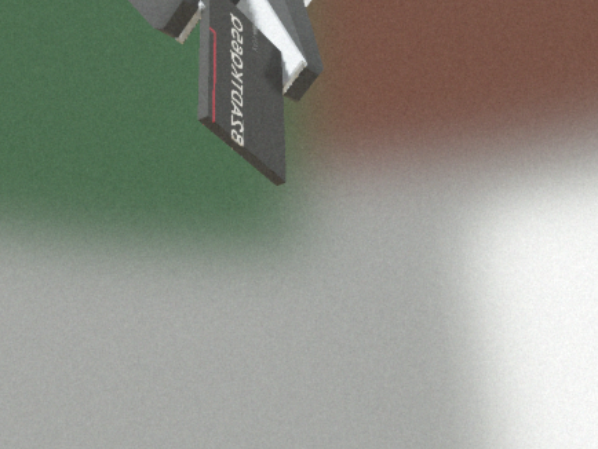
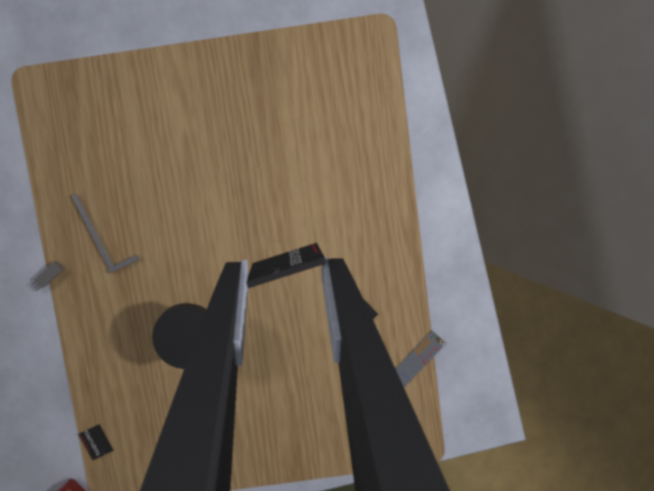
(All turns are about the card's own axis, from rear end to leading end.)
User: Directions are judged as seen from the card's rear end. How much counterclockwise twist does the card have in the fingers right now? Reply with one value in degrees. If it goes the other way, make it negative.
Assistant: 15.9
